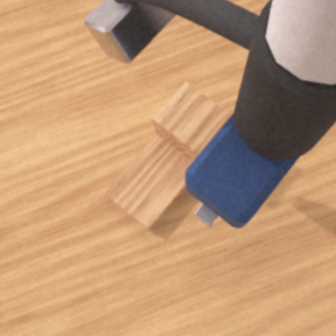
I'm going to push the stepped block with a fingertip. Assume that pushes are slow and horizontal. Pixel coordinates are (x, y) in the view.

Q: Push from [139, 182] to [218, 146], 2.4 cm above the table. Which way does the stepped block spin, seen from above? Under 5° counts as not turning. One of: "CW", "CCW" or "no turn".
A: CCW
